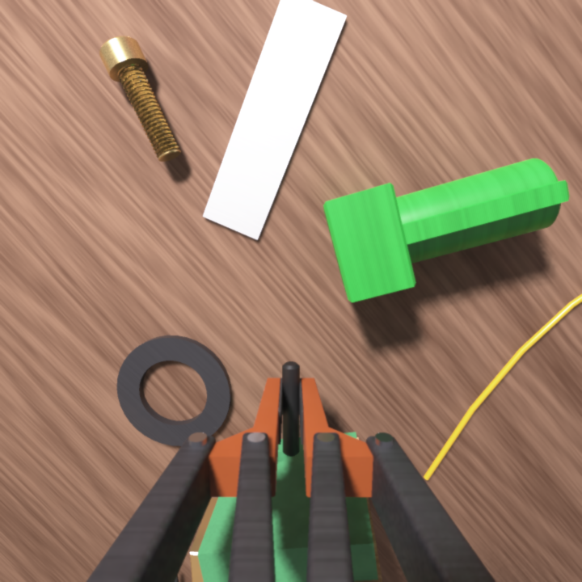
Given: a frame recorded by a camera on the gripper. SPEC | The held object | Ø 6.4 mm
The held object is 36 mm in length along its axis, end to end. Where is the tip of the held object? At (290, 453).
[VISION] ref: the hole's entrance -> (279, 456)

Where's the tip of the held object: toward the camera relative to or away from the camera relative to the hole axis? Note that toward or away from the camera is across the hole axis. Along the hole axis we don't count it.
Toward

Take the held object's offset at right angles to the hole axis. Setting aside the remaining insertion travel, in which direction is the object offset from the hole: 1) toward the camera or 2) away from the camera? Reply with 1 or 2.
1

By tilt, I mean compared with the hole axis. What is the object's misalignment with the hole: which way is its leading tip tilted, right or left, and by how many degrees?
Left, 8.5 degrees

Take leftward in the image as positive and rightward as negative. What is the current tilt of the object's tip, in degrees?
8.5°
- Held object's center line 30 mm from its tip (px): (290, 378)
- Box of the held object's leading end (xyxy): [285, 449, 296, 456]
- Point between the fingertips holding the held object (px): (291, 391)
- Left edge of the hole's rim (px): (271, 458)
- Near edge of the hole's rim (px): (279, 461)
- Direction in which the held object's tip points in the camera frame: [0.00, 0.98, 0.18]
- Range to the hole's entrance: 16.5 cm
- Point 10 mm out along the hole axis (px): (275, 434)
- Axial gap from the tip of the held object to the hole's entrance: 5.3 mm
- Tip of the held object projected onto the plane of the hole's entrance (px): (293, 465)
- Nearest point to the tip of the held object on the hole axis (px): (277, 444)
